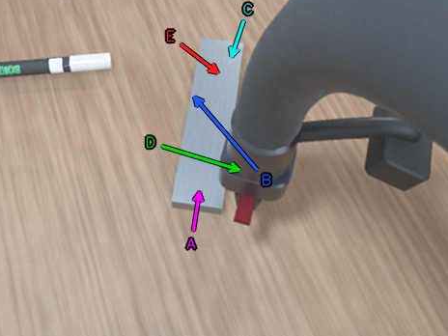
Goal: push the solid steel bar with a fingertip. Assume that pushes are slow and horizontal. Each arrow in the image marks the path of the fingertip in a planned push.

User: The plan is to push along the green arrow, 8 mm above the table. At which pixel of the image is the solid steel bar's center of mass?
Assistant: [210, 119]

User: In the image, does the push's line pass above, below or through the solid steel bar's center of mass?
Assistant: Below it

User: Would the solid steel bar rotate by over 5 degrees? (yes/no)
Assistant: yes
